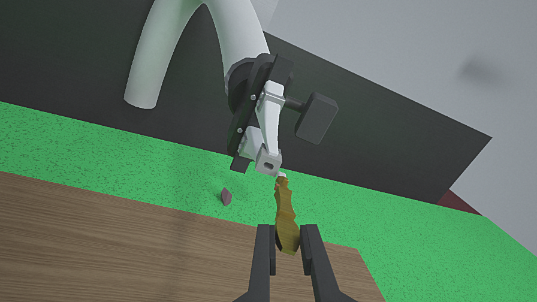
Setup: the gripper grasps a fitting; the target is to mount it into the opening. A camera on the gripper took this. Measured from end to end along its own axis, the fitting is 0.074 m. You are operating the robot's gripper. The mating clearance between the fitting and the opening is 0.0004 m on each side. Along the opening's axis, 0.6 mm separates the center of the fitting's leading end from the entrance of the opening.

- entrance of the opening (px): x=268, y=166
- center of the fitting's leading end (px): x=281, y=174
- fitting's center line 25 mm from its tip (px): x=283, y=193
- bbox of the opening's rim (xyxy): [263, 162, 273, 169]
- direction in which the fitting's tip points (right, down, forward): [0.00, -0.38, 0.93]
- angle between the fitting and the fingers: 0.0°
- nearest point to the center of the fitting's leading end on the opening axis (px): x=268, y=166

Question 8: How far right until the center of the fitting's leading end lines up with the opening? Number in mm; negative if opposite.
-8.3

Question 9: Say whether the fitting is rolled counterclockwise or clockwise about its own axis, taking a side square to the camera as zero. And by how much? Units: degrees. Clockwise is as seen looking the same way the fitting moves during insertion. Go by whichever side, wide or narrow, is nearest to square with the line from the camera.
Unclear from this view: probably between 37.0° clockwise and 9.0° clockwise. I'd look again from closer, or from another side.

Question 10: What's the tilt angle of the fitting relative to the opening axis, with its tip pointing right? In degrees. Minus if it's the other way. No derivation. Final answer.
0.0

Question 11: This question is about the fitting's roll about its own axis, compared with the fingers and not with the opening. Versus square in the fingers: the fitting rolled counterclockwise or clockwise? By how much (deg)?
Can't tell exactly from this view: probably between 33.0° clockwise and 4.0° clockwise. A closer look or another angle would help.

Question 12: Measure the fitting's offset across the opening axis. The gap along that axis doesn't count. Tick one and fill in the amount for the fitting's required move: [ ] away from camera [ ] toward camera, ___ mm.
Toward camera, 6.3 mm

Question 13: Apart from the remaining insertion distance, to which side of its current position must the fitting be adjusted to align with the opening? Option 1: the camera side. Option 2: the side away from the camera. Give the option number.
1

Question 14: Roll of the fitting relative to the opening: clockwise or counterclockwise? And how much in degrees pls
Can't tell exactly from this view: probably between 16.0° clockwise and 13.0° counterclockwise. I'd look again from closer, or from another side.
